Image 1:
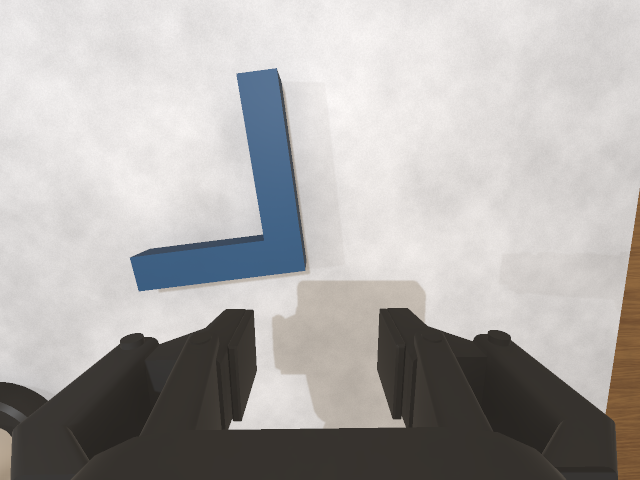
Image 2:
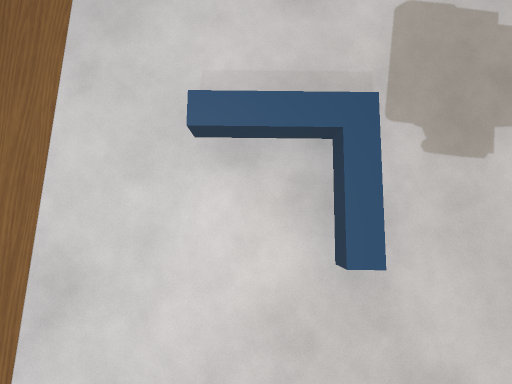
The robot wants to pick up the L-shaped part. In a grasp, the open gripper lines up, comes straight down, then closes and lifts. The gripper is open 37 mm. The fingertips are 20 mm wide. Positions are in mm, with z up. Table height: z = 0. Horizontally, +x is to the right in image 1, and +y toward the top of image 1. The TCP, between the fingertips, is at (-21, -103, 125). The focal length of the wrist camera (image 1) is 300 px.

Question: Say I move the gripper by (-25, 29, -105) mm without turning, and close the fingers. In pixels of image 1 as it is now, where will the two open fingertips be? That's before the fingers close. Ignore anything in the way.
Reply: (247, 209) and (306, 208)

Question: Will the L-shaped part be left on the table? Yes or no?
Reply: No
